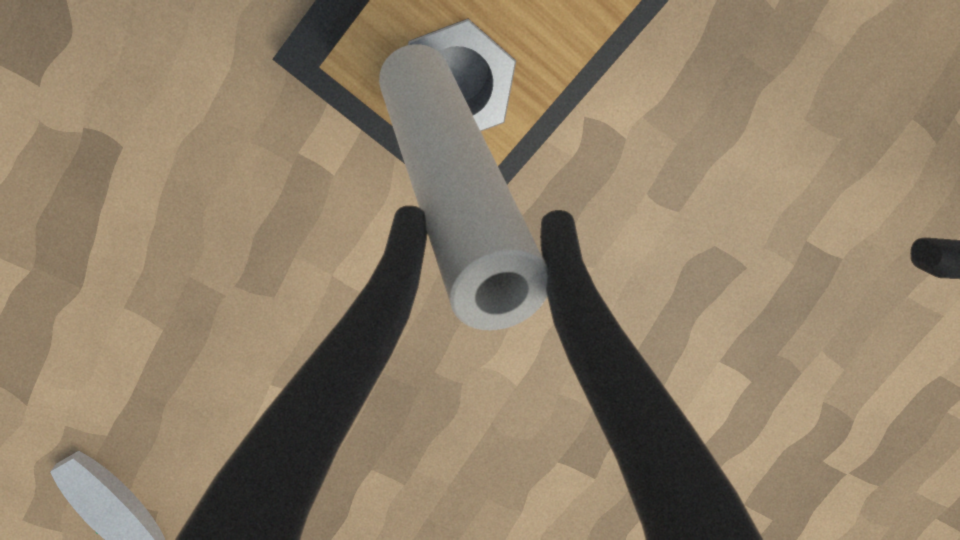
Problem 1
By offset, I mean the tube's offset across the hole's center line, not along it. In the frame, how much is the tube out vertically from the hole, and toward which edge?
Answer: 1.7 mm, toward the top edge
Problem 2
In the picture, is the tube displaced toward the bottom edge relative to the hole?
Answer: No
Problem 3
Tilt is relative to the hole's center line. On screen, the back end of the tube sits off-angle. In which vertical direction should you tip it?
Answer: Up
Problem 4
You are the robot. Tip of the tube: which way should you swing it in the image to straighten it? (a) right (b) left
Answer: a
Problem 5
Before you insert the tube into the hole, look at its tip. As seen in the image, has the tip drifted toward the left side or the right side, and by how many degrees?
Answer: The left side, 11 degrees
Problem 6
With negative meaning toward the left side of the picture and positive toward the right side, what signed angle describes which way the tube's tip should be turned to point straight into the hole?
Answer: +11°
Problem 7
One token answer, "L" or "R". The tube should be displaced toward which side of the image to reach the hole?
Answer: R
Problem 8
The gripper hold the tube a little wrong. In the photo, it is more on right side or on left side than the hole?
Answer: Left side
